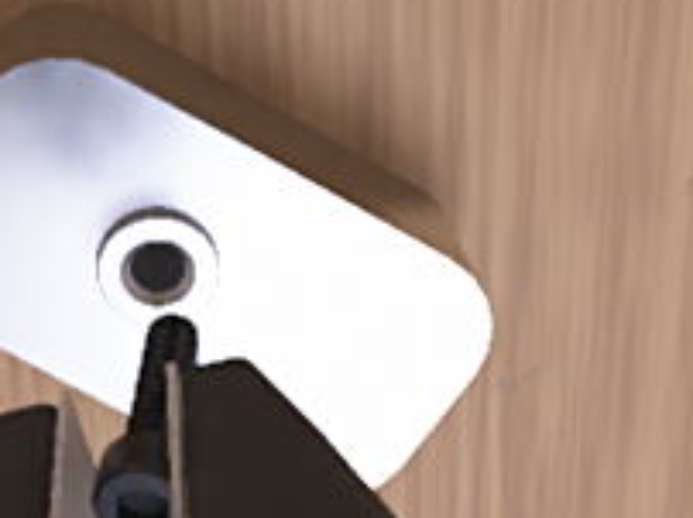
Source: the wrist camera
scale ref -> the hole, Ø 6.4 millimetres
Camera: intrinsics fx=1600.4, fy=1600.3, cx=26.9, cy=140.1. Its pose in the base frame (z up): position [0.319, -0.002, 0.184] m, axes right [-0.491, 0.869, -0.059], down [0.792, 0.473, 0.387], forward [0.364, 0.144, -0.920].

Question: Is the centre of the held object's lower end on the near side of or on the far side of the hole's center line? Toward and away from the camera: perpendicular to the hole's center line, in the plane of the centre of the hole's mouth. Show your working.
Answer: Leading end at (173, 334), hole at (158, 273)
Gap along the axis ≈ 16.1 mm
Pushed straight in, it lands at (170, 263)
Its miss has a component of 9.6 px to the near side
Scale that way ≈ 7.9 px/mm
Offset = 9.6 / 7.9 = 1.2 mm
=> Near side
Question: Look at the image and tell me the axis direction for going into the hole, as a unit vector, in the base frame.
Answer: [0.00, 0.00, -1.00]
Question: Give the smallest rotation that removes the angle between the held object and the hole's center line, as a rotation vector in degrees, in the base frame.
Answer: [-5, -6, 0]
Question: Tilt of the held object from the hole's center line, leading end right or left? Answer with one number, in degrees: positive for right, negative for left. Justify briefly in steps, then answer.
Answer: Leading end at (173, 334)
20 mm back along its center line: (153, 449)
If it were straight, that would be at (179, 443)
The difference has a component of 25.9 px left
At about 10.89 px/mm, that's 25.9 / 10.89 = 2.4 mm
Its rear end leans asin(2.4 / 20) = 7° that way, so its leading end points right
=> +7
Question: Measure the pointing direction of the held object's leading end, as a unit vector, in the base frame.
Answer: [-0.10, 0.08, -0.99]
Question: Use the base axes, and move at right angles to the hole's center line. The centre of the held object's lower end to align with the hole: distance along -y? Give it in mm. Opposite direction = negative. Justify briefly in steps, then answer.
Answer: Move right ≈ -1.4 mm, along [-0.55, 0.83, 0.00]
Move to the far side ≈ 1.2 mm, along [0.83, 0.55, 0.00]
y: -1.4 × 0.83 + 1.2 × 0.55 = -0.5 mm
=> +0.5
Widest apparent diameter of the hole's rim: 57 px
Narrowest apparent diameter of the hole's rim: 50 px
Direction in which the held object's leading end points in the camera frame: [0.17, -0.42, 0.89]
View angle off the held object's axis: 32 degrees
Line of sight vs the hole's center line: 28 degrees
